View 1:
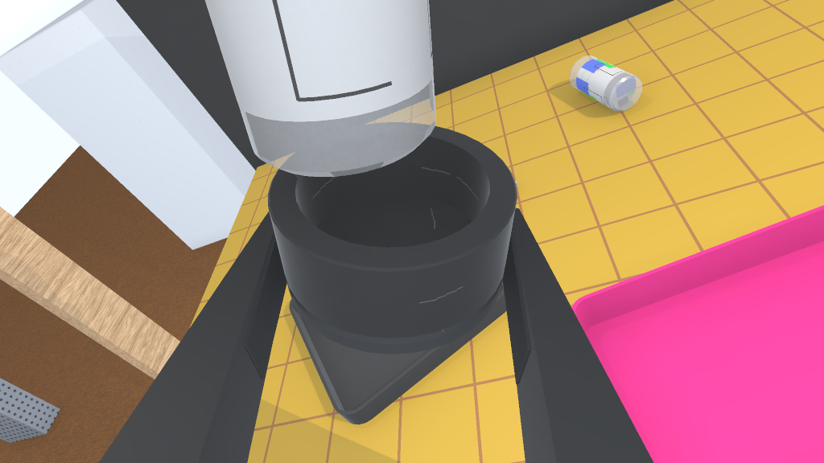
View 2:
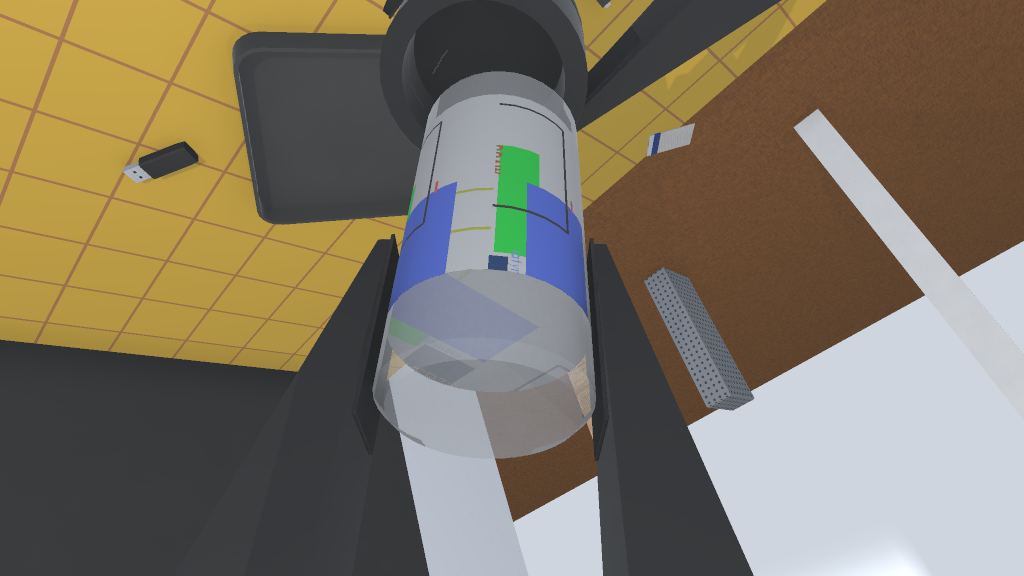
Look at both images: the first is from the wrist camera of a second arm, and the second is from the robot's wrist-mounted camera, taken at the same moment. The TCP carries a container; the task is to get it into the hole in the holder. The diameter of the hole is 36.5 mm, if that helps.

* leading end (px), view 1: x=346, y=136
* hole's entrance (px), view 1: x=393, y=181
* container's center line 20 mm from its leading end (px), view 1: x=324, y=21
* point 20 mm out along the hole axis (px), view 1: x=389, y=80
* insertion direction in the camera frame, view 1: [0.00, 0.75, 0.66]
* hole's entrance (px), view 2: x=483, y=86
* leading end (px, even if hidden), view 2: x=501, y=135
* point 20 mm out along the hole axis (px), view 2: x=475, y=128
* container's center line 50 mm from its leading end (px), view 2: x=490, y=311
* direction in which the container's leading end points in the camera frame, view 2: [0.03, -0.76, 0.65]
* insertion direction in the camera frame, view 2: [0.04, -0.67, 0.74]
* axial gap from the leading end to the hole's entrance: 8.0 mm
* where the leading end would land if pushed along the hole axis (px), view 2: x=503, y=118
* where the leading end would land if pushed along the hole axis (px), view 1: x=350, y=172

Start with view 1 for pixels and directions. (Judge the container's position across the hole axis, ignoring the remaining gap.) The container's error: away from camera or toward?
Away from the camera.

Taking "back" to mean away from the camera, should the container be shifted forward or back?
forward

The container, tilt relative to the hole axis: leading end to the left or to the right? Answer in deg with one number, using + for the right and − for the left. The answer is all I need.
5

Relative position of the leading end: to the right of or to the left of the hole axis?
left

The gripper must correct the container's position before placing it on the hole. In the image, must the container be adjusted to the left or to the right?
To the right

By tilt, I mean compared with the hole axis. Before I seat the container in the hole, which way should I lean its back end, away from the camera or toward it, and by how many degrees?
Toward the camera, by 5 degrees.

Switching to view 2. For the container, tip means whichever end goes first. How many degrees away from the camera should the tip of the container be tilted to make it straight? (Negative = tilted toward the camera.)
7°
